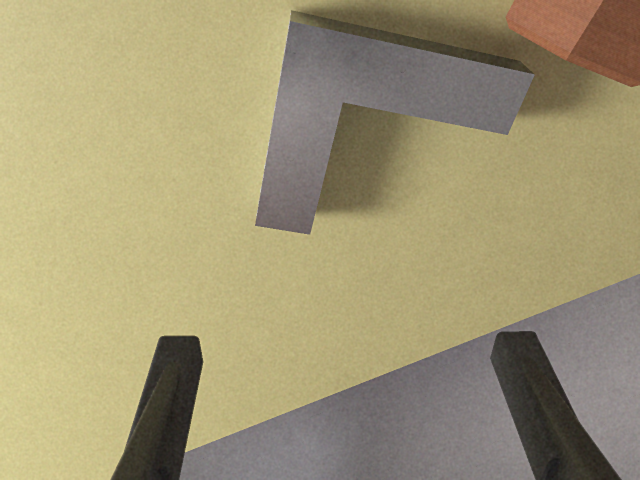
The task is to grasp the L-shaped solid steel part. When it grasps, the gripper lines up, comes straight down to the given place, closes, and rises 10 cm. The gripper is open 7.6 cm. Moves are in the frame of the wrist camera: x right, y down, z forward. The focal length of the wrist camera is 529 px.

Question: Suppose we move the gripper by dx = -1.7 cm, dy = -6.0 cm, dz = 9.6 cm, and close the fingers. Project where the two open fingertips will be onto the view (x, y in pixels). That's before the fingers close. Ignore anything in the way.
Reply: (212, 168) and (384, 167)

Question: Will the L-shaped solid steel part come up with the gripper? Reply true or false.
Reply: false

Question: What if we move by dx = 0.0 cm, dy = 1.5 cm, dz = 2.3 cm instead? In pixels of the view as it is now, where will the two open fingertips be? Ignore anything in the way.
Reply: (218, 381) and (467, 377)

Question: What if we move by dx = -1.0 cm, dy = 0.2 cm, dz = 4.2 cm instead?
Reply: (199, 329) and (422, 326)
